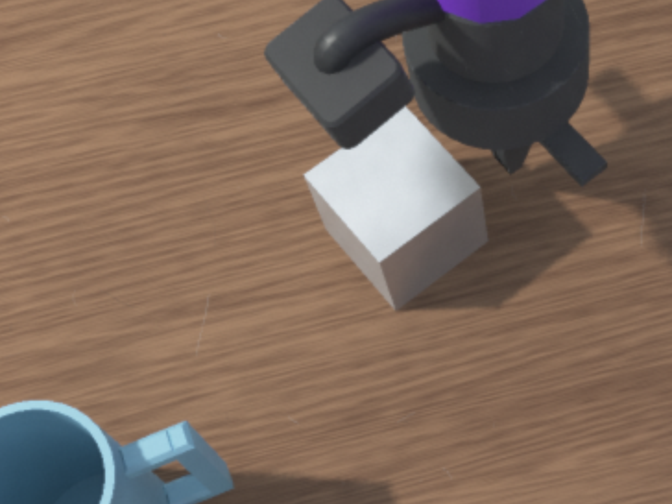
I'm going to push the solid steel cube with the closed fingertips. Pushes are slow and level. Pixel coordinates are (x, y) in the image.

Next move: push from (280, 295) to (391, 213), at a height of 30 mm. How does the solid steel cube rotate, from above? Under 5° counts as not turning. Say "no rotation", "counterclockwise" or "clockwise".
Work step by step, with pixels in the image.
In the image, it goes mostly right.
The center of mass is at (399, 209).
The push's line passes through the center of mass.
Pushing right, through the center of mass, slides it with almost no turn.
Answer: no rotation
